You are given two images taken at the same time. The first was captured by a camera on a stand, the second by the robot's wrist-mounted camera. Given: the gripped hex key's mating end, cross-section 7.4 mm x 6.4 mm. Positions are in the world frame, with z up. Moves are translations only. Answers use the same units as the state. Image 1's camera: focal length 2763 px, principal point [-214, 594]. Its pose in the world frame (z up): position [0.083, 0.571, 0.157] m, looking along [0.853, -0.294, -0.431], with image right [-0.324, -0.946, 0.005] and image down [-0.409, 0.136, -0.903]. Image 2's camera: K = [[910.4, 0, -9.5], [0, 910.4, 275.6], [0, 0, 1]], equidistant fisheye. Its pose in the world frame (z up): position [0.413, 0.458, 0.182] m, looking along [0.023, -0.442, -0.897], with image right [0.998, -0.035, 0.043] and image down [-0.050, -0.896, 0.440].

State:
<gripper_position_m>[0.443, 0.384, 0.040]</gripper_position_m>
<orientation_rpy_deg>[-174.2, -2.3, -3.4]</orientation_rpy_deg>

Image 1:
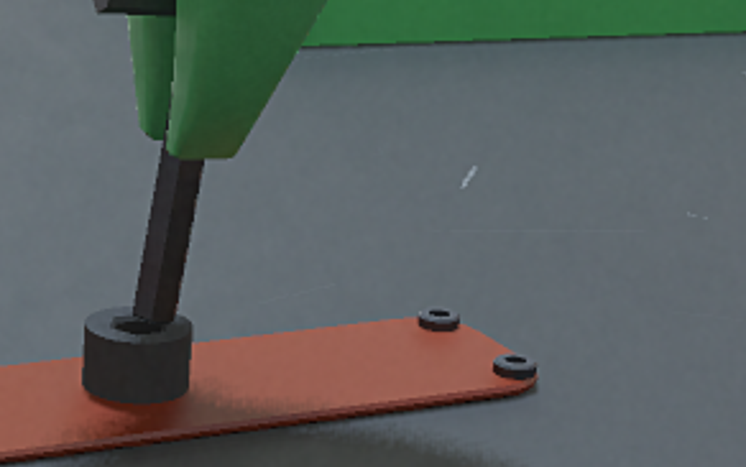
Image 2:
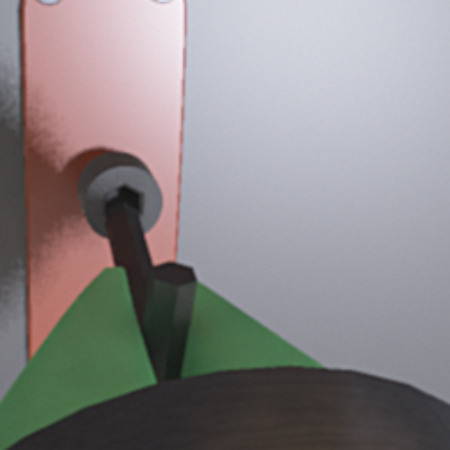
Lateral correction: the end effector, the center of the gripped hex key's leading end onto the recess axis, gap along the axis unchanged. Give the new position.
[0.444, 0.386, 0.040]
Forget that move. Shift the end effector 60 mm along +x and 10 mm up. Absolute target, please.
[0.503, 0.384, 0.050]
